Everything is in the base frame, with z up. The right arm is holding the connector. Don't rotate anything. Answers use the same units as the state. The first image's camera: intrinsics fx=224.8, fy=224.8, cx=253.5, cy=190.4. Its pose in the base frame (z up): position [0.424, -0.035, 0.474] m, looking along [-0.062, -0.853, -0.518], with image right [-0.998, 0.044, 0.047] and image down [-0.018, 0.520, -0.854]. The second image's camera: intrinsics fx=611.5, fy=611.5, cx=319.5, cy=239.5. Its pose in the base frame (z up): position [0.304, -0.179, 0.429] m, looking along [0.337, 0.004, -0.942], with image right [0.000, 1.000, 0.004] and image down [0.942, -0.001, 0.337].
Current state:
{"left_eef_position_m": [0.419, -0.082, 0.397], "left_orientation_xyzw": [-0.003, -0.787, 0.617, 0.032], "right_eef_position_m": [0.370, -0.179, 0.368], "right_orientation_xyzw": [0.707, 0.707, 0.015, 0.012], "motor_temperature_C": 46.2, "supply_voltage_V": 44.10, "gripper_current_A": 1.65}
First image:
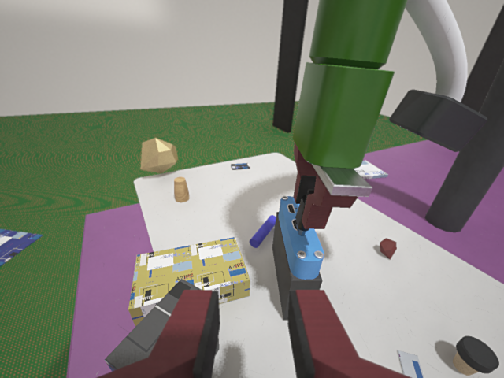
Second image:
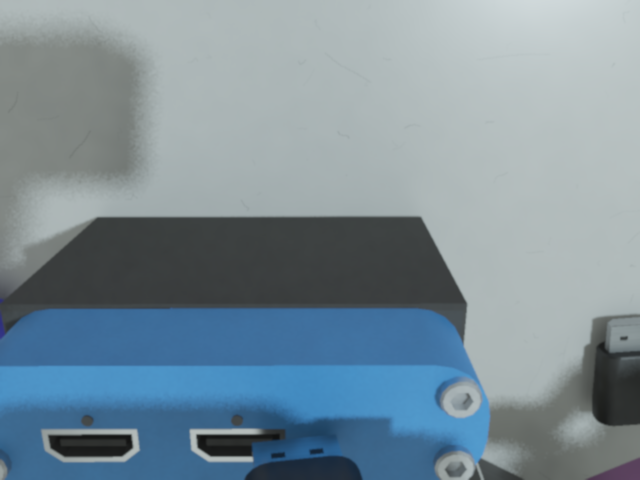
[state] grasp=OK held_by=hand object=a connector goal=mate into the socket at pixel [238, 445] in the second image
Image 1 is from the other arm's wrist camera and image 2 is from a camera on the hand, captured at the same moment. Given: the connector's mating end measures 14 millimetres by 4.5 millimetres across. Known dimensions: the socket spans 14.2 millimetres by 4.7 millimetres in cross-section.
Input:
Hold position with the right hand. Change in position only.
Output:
[0.000, 0.000, 0.000]
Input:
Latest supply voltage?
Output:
44.10 V
